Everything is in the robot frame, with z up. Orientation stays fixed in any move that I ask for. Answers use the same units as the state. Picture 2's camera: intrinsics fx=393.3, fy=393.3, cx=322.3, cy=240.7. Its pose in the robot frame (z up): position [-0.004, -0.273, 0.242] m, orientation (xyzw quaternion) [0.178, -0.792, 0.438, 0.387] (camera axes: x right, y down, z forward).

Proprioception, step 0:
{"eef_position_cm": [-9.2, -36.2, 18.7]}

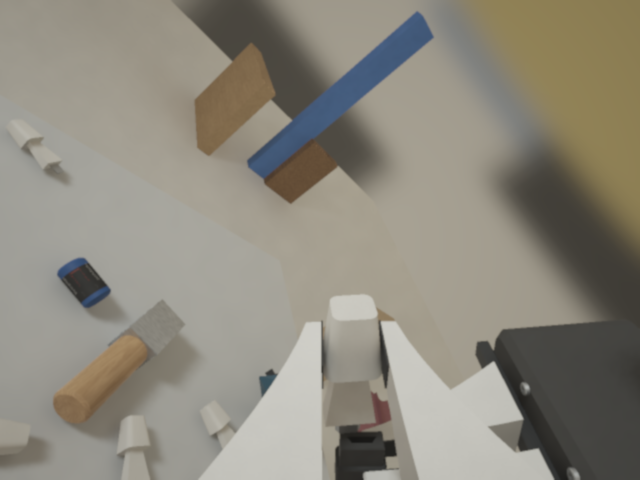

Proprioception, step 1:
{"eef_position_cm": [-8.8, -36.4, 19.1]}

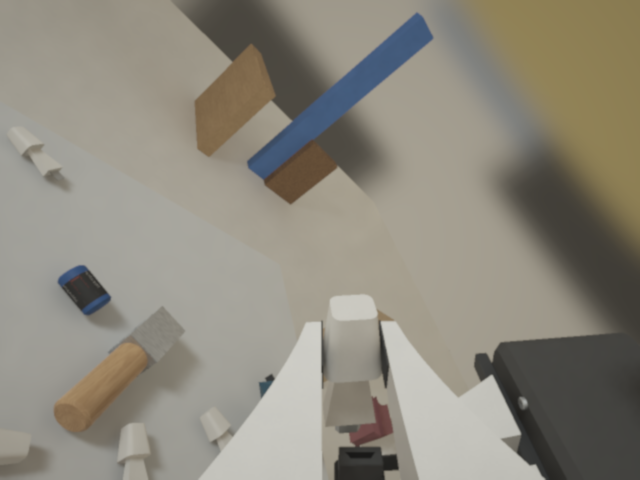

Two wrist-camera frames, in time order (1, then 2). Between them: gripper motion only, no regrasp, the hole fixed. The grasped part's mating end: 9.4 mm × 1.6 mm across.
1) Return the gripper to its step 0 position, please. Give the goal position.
[-9.2, -36.2, 18.7]
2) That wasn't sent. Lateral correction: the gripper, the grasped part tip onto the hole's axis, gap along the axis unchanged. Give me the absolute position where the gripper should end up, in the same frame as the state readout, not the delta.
[-9.0, -35.9, 19.5]
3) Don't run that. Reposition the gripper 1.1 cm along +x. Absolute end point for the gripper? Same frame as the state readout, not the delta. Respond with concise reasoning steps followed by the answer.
Now at [-8.8, -36.4, 19.1]
Move by [1.1, 0.0, 0.0]
x: -8.8 + 1.1 = -7.7
y: -36.4 + 0.0 = -36.4
z: 19.1 + 0.0 = 19.1
Answer: [-7.7, -36.4, 19.1]
